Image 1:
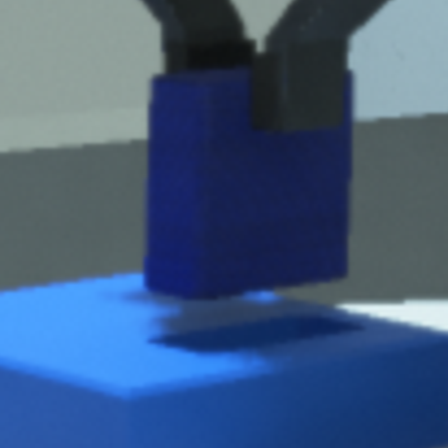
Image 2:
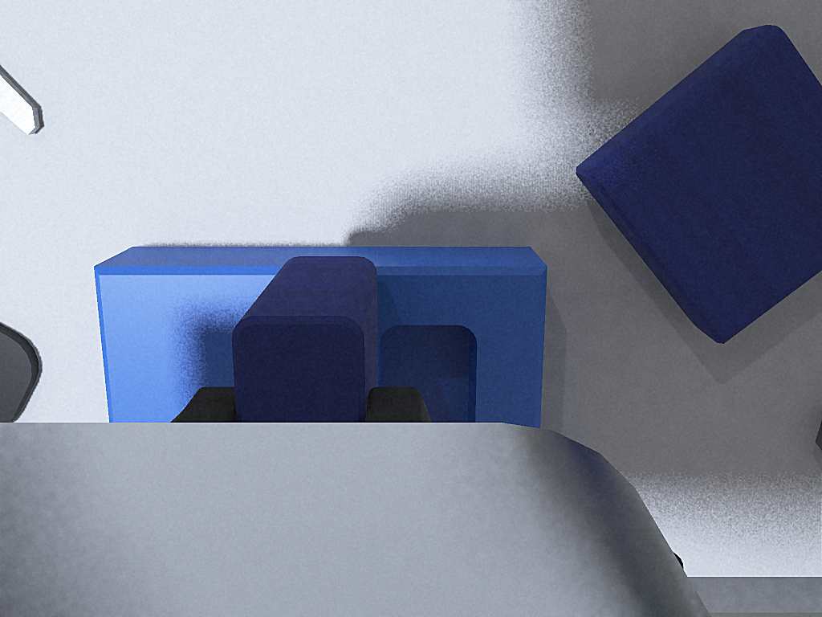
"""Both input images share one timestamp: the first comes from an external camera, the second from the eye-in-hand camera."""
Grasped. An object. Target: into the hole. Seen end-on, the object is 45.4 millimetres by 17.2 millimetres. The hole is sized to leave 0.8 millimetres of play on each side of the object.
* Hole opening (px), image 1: (257, 333)
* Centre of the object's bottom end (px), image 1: (247, 284)
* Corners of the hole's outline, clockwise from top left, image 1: (137, 340), (305, 312), (374, 327), (206, 356)
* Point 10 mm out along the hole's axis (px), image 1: (259, 283)
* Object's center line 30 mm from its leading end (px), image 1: (251, 137)
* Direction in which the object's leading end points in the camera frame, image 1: [-0.02, 0.99, 0.16]
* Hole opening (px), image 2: (427, 439)
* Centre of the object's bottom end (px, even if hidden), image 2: (332, 375)
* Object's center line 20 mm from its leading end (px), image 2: (320, 415)
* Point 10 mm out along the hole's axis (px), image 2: (428, 461)
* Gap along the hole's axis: 5.4 mm
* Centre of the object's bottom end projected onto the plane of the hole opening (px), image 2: (335, 366)
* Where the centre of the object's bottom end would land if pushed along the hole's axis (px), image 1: (246, 310)

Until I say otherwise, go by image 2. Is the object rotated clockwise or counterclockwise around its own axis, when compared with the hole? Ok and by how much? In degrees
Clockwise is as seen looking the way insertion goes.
0 deg

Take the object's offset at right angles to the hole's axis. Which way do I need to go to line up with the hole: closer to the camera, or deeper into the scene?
Deeper into the scene.

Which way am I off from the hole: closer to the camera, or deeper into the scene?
Closer to the camera.

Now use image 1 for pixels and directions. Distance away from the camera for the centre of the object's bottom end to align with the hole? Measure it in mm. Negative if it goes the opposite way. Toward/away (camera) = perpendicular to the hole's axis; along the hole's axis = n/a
-23.4

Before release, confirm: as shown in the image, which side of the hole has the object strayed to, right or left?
Left

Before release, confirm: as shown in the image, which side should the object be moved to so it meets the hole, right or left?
Right
